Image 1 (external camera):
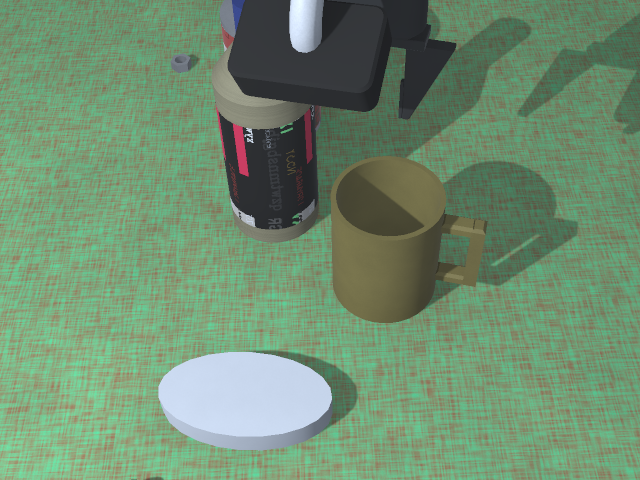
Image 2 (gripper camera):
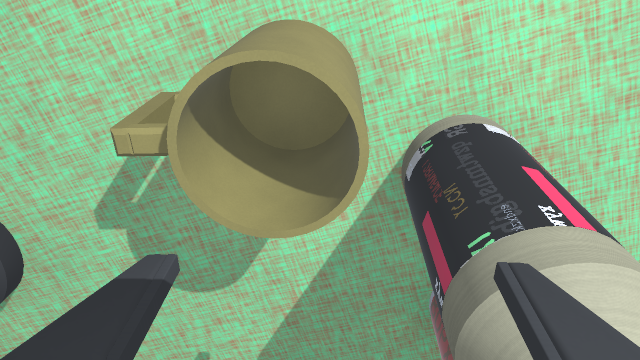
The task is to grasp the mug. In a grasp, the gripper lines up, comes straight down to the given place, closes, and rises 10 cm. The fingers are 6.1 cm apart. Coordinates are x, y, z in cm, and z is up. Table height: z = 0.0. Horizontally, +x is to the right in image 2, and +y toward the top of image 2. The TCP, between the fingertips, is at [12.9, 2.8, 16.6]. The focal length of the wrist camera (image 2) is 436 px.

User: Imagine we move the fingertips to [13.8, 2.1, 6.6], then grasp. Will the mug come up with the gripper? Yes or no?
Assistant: Yes
